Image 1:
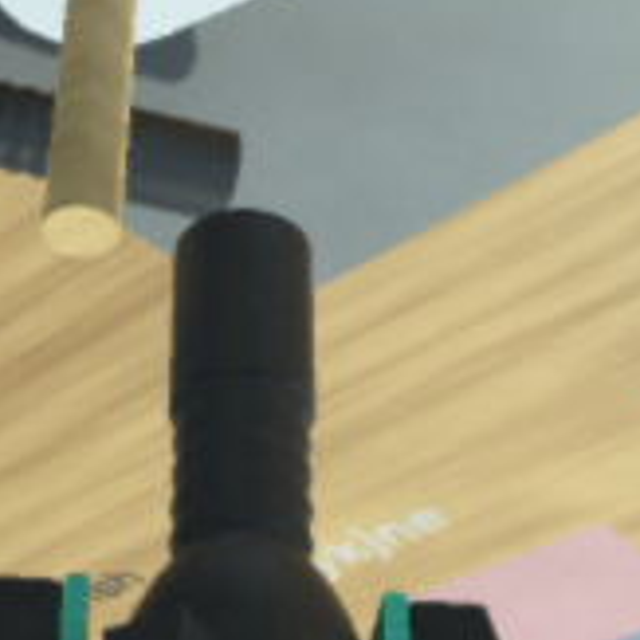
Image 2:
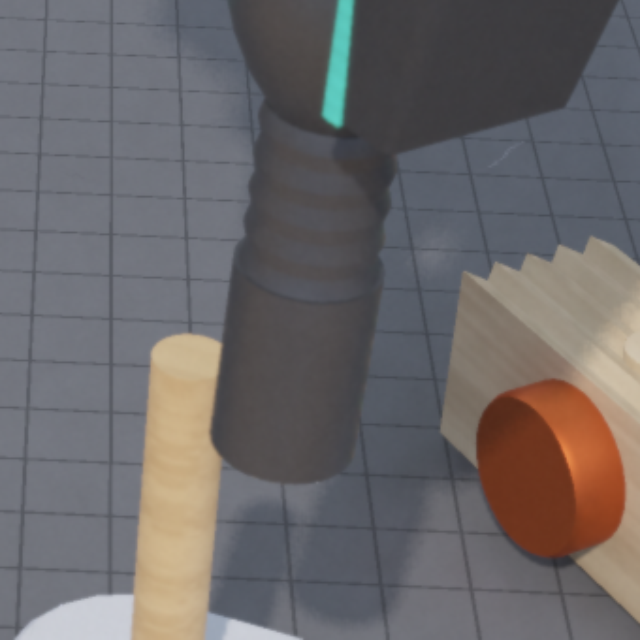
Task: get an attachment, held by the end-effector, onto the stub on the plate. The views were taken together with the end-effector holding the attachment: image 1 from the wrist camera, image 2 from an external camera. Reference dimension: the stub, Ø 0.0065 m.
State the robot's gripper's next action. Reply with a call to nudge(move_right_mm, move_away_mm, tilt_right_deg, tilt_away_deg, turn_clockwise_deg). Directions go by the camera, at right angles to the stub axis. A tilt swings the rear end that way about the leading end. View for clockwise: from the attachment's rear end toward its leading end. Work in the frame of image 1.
nudge(-13.5, -1.2, 0, 3, 0)
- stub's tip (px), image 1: (80, 232)
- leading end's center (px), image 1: (243, 253)
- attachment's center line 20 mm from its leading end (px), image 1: (241, 449)
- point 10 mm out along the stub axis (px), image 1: (72, 328)
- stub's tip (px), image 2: (191, 356)
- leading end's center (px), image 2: (281, 443)
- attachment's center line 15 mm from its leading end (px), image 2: (306, 281)
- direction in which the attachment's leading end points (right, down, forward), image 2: [-0.08, 0.87, 0.49]
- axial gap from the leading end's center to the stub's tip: 0.3 mm
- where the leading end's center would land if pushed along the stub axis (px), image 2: (281, 446)
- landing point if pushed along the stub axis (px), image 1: (243, 250)
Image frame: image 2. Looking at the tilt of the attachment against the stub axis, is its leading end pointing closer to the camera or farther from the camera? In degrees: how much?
1 deg closer
